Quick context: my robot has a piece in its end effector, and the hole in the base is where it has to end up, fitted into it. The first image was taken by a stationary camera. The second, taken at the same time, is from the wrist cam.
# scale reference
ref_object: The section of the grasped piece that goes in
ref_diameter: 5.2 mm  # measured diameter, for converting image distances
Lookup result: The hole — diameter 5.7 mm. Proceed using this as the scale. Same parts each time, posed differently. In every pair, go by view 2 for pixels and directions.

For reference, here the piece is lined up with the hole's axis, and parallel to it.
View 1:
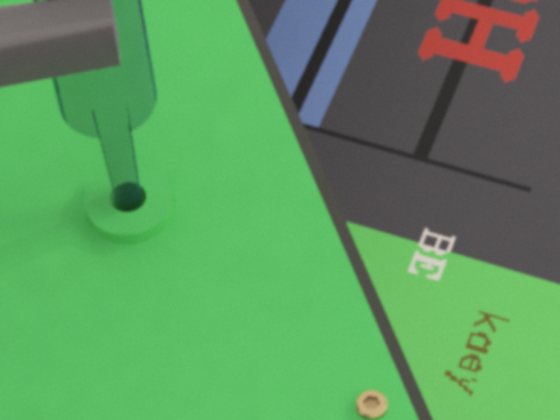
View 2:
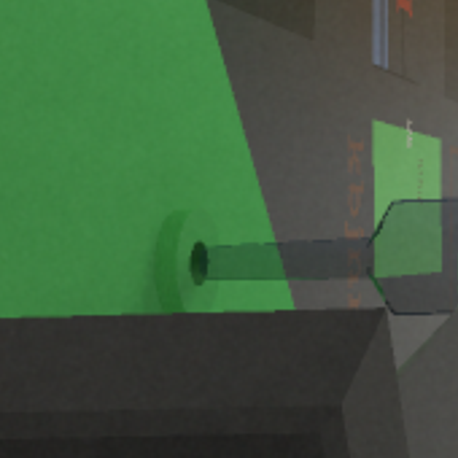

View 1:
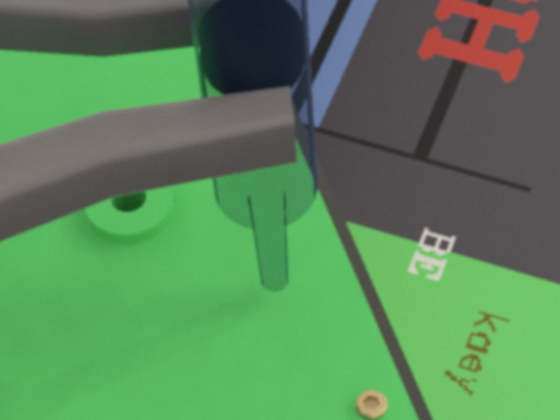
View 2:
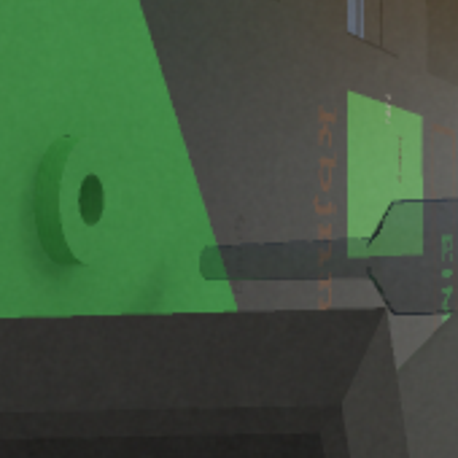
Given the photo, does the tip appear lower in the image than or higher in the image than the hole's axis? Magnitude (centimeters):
0.8 cm lower
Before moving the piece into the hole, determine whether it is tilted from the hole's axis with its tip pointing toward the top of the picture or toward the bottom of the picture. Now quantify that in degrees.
0°
